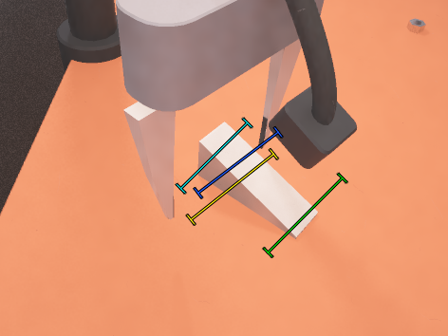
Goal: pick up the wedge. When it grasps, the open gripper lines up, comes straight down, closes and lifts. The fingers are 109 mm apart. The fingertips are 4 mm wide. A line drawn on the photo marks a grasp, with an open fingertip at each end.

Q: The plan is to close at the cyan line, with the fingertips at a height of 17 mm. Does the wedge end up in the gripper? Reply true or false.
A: true
